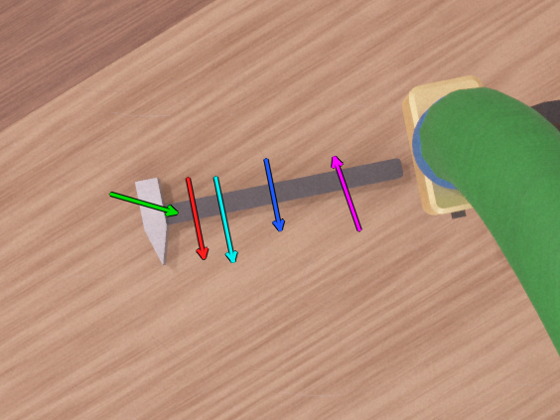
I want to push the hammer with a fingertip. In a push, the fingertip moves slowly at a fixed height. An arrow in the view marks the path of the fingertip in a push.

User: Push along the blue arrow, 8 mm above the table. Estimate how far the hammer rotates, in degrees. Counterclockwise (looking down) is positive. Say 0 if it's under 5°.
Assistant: -28

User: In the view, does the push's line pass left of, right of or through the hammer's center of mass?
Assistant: Right of it

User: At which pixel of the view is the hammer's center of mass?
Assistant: [174, 210]

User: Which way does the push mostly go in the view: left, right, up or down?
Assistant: down

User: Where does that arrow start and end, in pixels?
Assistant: From [266, 159] to [280, 229]
